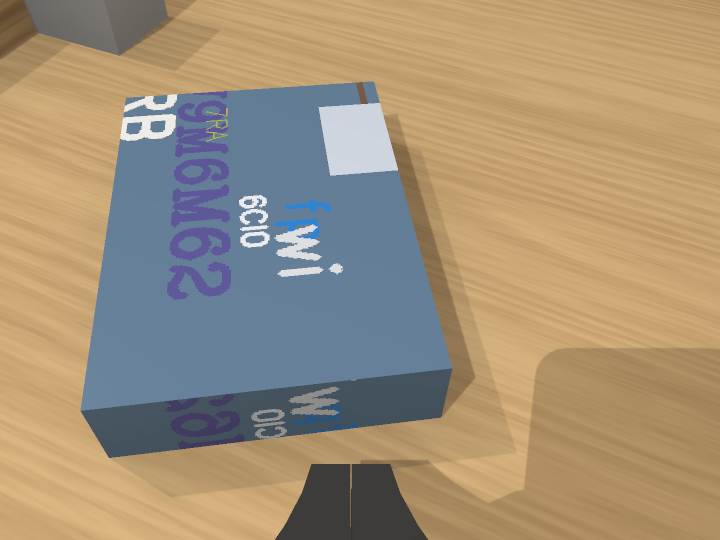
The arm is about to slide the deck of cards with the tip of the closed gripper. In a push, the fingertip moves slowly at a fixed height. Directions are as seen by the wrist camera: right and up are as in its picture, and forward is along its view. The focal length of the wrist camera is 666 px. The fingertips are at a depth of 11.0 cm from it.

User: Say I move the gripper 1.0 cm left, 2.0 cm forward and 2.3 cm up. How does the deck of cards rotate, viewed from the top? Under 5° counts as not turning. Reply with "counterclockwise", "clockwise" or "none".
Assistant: none

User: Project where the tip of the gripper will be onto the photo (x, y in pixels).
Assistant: [302, 355]

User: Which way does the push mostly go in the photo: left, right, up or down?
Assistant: up

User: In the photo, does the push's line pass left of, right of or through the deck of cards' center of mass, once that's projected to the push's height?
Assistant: Through it
